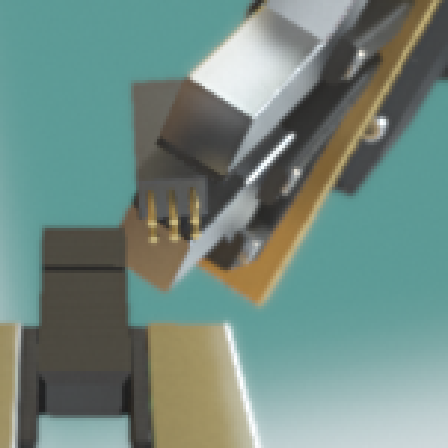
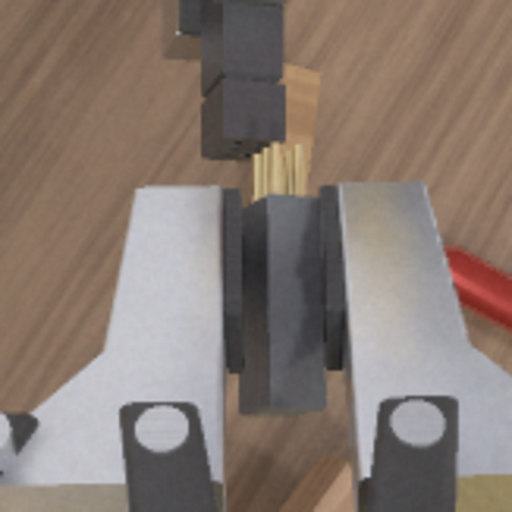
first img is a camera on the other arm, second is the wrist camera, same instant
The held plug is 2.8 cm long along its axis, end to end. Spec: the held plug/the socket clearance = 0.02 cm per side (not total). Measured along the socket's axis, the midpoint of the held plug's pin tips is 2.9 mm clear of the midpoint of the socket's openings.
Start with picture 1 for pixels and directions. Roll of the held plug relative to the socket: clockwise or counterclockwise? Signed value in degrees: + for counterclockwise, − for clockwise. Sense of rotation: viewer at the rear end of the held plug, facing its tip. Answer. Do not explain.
-6

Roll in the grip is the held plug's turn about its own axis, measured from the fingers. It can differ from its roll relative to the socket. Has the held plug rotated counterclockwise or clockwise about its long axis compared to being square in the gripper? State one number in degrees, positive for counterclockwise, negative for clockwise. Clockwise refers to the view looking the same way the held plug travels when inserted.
-23

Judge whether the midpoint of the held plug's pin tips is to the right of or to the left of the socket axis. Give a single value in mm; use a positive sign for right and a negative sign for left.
11

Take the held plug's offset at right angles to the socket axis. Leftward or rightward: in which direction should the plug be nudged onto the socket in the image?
Leftward
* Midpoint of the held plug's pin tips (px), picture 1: (174, 230)
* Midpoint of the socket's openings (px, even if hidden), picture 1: (82, 250)
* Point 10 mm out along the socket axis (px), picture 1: (82, 196)
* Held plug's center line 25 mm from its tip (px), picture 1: (164, 108)
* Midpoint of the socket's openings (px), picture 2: (242, 150)
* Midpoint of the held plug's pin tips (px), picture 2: (277, 150)
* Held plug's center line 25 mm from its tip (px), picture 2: (281, 386)
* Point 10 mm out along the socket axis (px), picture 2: (243, 235)
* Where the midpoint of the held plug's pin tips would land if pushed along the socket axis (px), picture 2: (277, 124)
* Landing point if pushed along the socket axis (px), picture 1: (175, 246)
